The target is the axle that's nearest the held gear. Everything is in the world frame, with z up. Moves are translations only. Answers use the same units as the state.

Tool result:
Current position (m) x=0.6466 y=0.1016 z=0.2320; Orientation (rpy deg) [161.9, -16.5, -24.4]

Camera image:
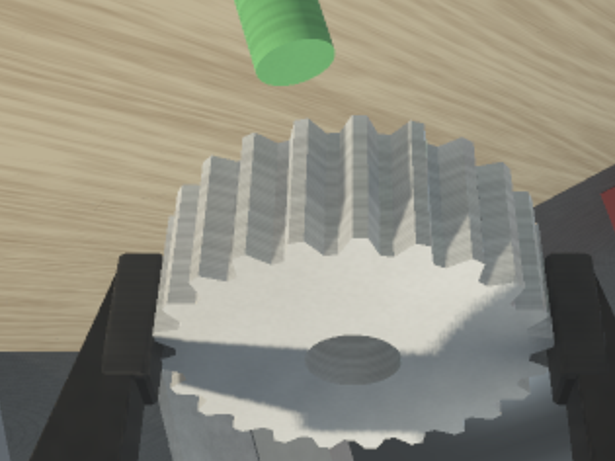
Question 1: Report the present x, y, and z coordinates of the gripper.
x=0.6466 y=0.1016 z=0.2320

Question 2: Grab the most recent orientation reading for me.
[161.9, -16.5, -24.4]

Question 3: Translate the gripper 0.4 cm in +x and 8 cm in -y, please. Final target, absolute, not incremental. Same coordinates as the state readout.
x=0.6506 y=0.0216 z=0.2320
